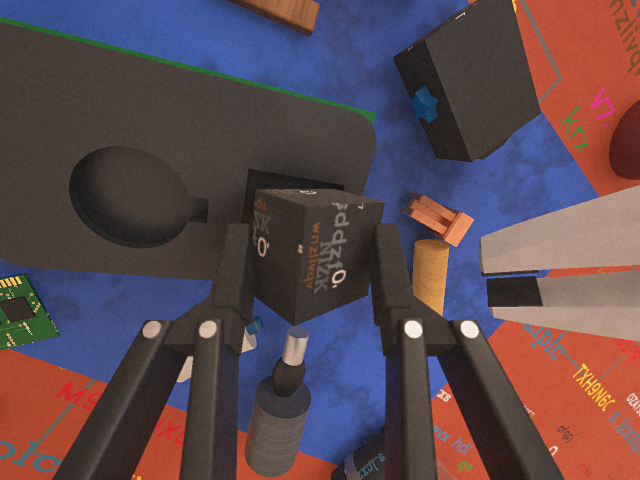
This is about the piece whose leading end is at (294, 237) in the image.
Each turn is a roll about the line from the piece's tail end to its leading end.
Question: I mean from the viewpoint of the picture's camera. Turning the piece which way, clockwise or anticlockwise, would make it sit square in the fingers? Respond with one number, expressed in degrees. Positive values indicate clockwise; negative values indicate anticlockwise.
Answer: -10
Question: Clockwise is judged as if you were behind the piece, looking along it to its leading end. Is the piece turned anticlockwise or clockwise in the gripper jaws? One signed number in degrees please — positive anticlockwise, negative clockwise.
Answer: -10
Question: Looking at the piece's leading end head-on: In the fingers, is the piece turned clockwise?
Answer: no
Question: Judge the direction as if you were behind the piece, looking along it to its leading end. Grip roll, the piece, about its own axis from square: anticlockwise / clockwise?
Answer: clockwise
